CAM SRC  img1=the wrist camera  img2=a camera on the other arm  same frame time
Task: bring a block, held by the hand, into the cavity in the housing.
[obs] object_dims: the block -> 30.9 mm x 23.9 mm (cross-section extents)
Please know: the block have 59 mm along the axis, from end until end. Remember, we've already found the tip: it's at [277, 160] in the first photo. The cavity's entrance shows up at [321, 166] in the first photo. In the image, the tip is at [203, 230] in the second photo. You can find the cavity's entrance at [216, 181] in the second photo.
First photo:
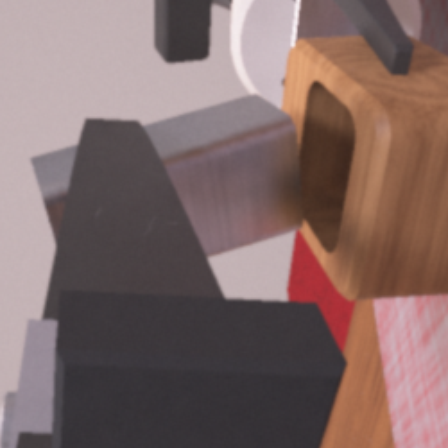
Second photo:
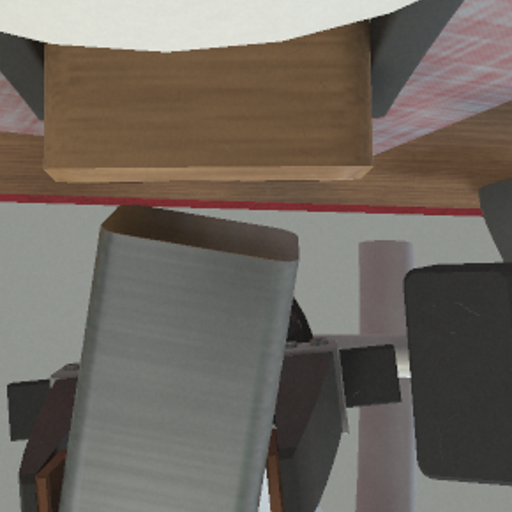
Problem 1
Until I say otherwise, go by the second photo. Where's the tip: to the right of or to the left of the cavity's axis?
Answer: Left
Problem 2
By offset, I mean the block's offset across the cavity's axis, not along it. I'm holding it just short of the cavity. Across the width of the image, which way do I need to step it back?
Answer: To the right.
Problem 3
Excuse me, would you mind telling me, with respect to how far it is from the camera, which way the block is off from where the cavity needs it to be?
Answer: Too near the camera
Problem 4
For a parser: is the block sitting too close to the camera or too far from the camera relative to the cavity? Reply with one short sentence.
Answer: It is too close to the camera.
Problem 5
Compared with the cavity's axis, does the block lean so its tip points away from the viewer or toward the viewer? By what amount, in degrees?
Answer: Toward, 9.7°
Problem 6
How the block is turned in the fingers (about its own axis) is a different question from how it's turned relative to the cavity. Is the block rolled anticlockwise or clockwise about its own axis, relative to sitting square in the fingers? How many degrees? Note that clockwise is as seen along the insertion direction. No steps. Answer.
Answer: Anticlockwise, 3.0°
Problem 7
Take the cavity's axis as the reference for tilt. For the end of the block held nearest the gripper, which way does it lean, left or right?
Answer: left
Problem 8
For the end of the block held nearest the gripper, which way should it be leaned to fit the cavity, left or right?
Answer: right
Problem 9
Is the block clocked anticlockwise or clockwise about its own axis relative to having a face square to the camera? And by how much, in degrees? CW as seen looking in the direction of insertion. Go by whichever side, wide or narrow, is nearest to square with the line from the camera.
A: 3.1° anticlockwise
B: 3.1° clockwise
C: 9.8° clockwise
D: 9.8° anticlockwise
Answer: A
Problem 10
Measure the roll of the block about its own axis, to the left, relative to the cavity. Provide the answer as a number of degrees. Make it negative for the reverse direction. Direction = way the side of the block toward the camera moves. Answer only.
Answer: +2.7
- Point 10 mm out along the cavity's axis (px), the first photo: [279, 168]
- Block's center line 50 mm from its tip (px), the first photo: [84, 217]
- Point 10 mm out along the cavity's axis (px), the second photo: [217, 240]
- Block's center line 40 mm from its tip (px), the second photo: [166, 469]
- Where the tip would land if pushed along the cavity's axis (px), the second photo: [203, 181]
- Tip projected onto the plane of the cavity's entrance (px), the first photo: [308, 158]
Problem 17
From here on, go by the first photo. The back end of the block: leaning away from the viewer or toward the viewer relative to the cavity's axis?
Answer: Toward
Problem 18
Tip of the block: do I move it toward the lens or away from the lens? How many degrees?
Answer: Toward the lens, 4.1°
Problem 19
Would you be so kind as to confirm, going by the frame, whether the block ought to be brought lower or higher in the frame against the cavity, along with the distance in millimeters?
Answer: Lower, 2 mm
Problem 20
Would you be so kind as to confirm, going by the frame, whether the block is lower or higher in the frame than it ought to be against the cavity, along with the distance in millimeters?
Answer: Higher, 2 mm
